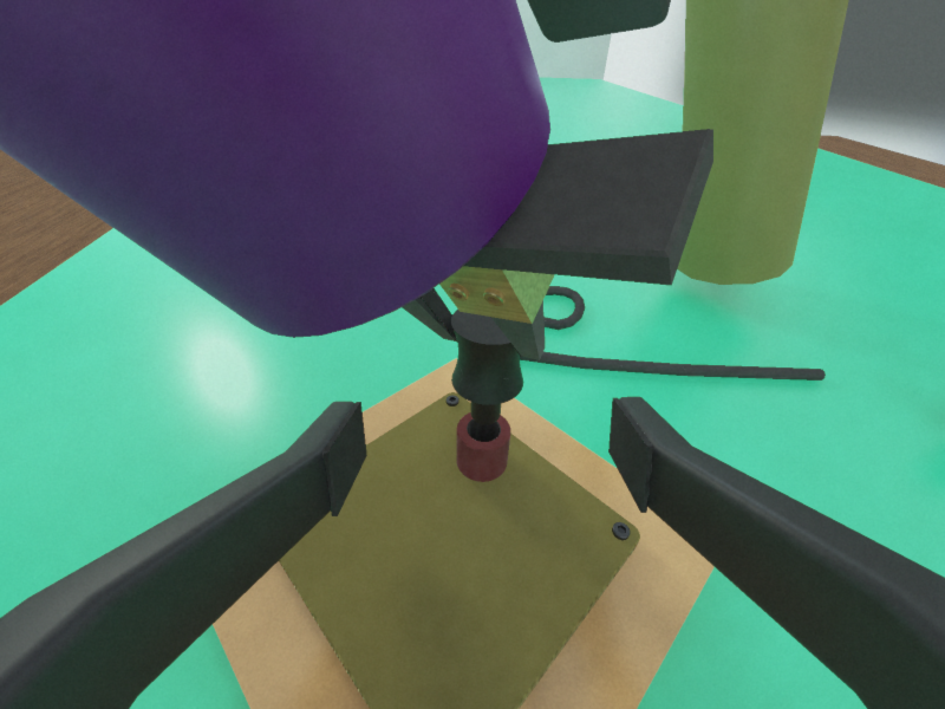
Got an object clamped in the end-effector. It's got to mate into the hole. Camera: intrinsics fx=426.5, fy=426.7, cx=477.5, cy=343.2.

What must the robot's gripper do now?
It's lined up and straight, so push it straight in.
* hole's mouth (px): (483, 428)
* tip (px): (485, 415)
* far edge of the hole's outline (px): (484, 416)
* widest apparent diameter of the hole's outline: 32 px
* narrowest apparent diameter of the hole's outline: 24 px
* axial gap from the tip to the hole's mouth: 6.6 mm
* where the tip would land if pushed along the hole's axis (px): (484, 428)
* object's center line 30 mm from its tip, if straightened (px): (490, 342)
